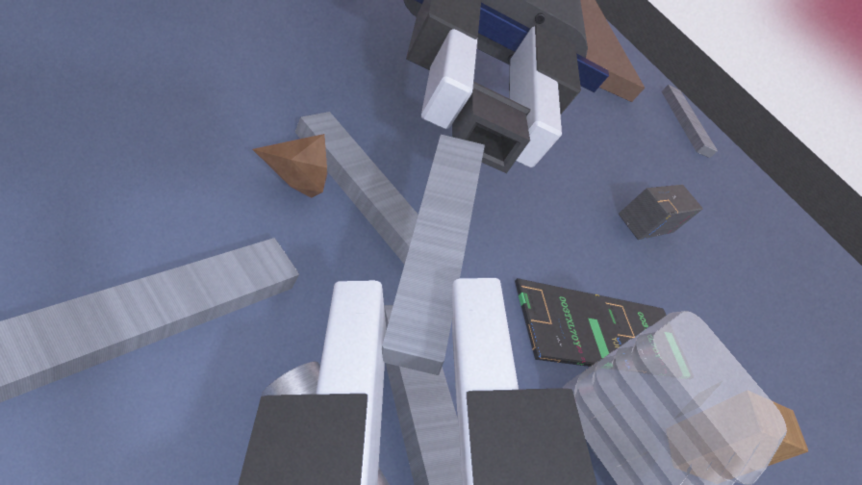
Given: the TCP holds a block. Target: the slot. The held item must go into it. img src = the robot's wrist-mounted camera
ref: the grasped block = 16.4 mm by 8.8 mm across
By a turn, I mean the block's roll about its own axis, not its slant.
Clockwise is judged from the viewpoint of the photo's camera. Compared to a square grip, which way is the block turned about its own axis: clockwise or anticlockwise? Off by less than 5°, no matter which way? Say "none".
Clockwise
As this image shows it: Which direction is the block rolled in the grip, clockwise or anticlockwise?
Clockwise
